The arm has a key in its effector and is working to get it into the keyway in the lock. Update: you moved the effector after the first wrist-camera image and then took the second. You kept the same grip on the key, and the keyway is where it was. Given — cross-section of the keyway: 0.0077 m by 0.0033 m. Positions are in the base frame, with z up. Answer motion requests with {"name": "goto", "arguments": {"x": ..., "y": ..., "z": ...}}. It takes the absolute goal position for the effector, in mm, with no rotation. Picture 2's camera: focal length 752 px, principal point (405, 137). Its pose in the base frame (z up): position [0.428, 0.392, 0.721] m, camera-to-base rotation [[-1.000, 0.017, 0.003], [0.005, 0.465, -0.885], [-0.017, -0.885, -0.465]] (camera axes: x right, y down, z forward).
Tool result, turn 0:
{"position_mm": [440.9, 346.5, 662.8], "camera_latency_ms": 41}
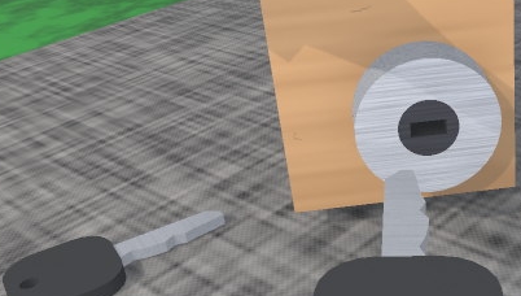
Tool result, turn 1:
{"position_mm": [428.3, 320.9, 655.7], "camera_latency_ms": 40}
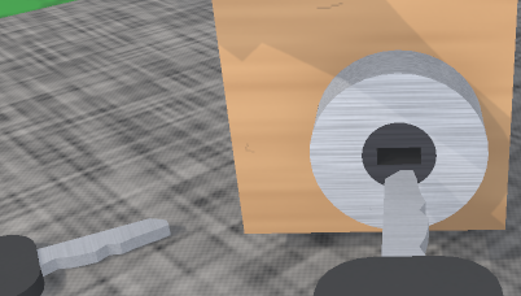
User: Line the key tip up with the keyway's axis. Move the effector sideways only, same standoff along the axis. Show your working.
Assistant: Now at [428.3, 320.9, 655.7]
Move by [1.3, 0.0, 0.1]
x: 428.3 + 1.3 = 429.6
y: 320.9 + 0.0 = 320.9
z: 655.7 + 0.1 = 655.8
=> {"name": "goto", "arguments": {"x": 429.6, "y": 320.9, "z": 655.8}}

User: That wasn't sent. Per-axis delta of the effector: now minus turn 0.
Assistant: [-12.6, -25.6, -7.1]
